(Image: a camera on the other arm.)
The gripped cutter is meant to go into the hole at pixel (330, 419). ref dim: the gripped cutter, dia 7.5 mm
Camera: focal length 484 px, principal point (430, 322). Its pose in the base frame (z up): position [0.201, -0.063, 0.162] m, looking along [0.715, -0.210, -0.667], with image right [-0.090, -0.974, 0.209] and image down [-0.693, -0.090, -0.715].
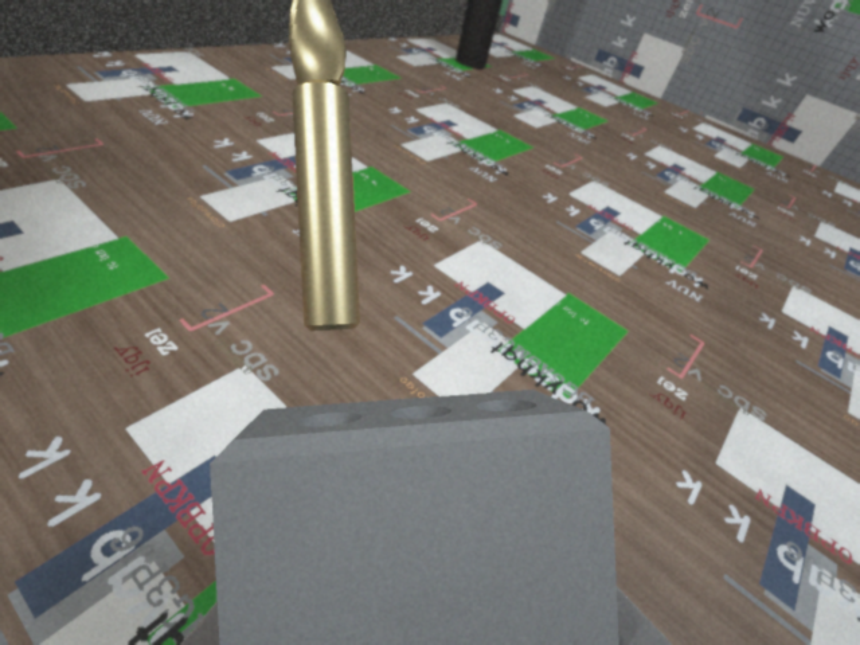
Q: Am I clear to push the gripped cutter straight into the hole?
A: No. Shift the gripped cutter 0.9 mm left and 4.5 mm towards the camera. Then slide it straight in.
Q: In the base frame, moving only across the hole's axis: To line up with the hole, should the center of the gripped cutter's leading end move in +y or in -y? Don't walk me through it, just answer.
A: +y
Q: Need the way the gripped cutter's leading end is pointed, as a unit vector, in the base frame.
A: [-0.69, -0.14, -0.71]
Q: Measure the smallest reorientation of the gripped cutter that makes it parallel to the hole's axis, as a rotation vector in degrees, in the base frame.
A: [0, 0, 0]
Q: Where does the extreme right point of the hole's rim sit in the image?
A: (362, 416)
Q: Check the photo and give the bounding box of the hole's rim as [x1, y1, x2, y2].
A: [297, 412, 362, 426]
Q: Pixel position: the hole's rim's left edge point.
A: (297, 421)
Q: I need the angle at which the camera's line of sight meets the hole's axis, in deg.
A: 79
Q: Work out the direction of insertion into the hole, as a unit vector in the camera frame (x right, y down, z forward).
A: [0.05, 1.00, 0.01]
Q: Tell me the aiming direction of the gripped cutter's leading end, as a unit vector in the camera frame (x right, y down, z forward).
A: [0.05, 1.00, 0.01]
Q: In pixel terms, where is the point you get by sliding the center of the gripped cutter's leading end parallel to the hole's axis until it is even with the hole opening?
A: (336, 411)
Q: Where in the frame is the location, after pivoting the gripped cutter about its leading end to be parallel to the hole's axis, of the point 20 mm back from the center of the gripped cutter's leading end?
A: (325, 180)
